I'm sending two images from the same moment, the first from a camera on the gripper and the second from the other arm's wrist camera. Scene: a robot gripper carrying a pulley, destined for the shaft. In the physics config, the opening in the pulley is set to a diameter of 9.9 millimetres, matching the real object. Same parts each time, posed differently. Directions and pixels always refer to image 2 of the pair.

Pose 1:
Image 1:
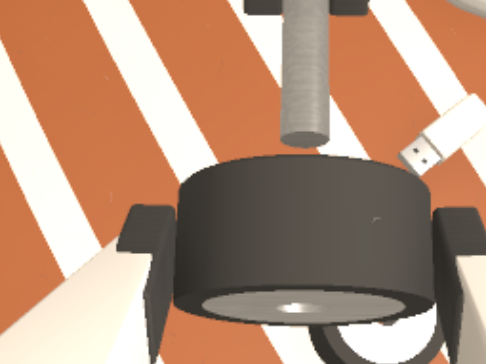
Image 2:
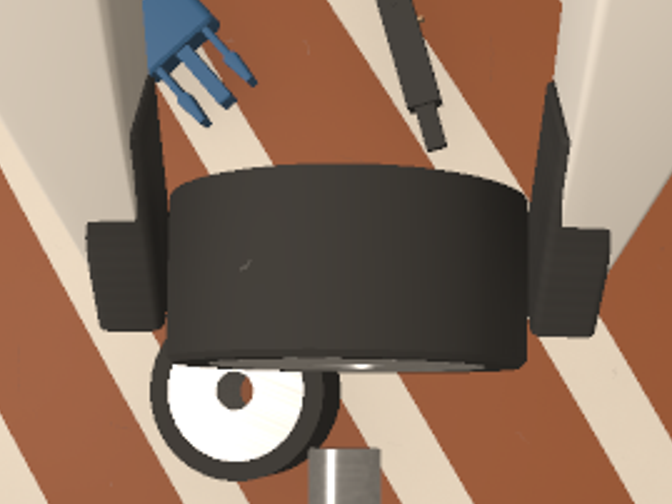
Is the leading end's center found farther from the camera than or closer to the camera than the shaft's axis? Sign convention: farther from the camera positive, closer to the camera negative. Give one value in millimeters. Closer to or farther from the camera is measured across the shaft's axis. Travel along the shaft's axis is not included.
0.0
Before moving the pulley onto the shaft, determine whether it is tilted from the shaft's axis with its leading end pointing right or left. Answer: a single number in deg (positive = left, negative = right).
0
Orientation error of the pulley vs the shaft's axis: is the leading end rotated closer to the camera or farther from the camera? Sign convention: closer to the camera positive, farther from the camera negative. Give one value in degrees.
0
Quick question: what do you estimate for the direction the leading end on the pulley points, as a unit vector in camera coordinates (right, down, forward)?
[-0.01, 1.00, 0.06]
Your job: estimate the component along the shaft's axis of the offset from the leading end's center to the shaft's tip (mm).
10.6

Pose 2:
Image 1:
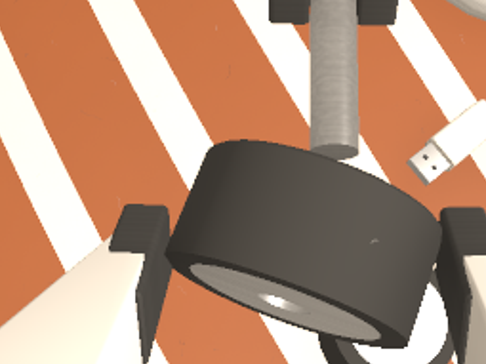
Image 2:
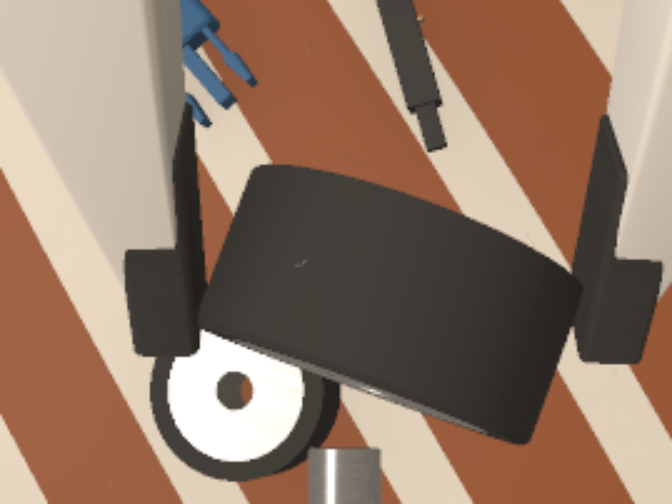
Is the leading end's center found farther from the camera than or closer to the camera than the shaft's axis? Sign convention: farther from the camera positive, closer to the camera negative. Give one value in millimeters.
1.8
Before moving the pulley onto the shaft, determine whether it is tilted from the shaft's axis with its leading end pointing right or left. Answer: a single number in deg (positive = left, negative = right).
19
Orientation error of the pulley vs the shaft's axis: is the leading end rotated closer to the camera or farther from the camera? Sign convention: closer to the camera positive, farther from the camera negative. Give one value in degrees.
0
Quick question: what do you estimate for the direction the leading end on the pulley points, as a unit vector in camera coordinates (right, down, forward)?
[-0.34, 0.94, 0.05]
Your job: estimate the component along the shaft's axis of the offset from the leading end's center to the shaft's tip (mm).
8.0

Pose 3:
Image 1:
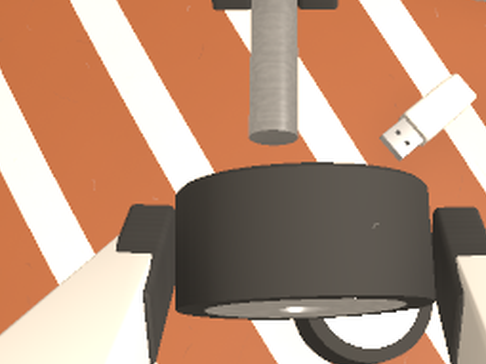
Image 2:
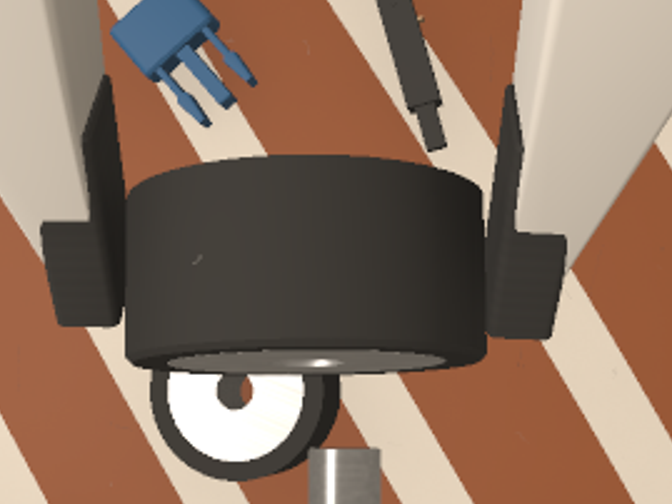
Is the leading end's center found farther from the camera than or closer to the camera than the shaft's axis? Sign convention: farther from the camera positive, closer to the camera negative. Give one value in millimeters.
-0.2
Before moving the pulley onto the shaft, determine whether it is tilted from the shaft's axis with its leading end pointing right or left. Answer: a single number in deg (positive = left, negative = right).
-1
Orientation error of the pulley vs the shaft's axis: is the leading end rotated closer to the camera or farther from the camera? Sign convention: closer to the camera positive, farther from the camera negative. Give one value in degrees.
2
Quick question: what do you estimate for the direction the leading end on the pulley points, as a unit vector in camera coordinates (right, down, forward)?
[0.01, 1.00, 0.02]
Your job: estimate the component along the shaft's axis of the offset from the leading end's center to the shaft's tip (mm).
10.8

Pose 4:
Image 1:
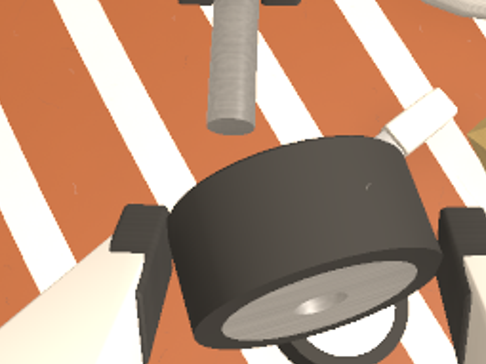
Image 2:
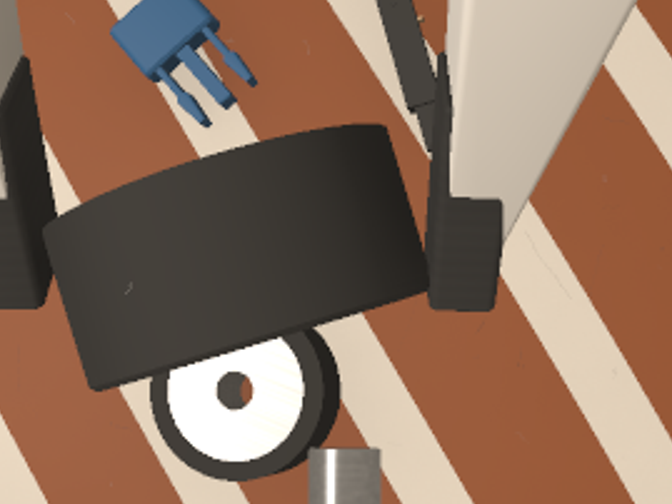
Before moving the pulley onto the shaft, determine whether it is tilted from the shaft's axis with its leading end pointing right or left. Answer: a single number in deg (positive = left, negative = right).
-18
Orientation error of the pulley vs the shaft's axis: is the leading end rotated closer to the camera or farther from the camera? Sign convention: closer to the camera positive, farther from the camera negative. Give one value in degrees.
-5
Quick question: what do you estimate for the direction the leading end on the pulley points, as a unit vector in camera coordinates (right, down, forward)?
[0.28, 0.95, 0.16]
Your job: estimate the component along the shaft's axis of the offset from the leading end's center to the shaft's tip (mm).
13.8

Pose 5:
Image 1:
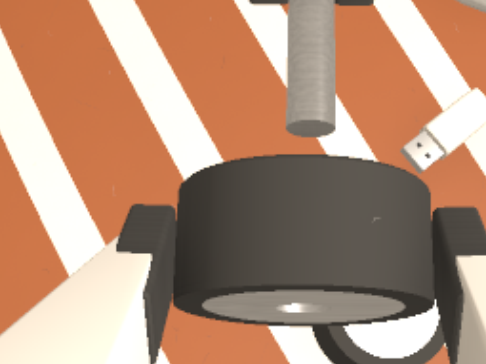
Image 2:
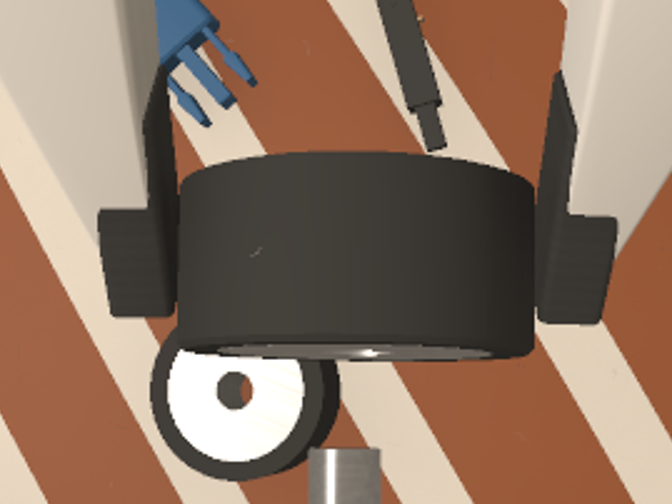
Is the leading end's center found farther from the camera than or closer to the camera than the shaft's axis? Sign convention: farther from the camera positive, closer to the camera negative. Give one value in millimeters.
1.3
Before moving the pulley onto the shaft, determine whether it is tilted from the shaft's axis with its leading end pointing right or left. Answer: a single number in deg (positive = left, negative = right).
0
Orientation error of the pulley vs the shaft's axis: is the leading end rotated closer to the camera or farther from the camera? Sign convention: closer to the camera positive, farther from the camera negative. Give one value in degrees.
0
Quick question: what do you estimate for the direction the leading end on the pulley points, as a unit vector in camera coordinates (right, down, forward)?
[-0.01, 1.00, 0.06]
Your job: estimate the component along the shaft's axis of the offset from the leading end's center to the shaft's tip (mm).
12.3
